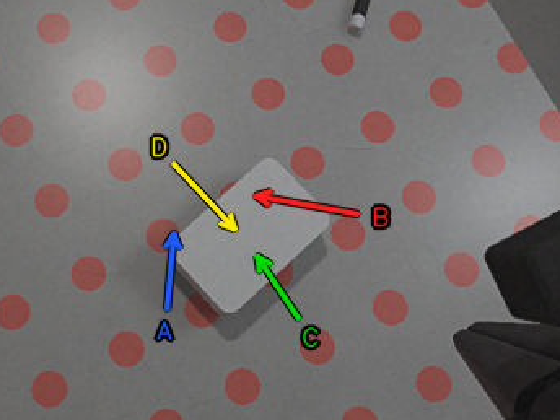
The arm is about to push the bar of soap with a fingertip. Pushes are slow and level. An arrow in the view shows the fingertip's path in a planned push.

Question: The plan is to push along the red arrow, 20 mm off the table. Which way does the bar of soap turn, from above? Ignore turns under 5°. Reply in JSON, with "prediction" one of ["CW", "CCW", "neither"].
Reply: {"prediction": "CCW"}

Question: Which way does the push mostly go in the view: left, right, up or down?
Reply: left

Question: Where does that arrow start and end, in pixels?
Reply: From (357, 213) to (256, 196)
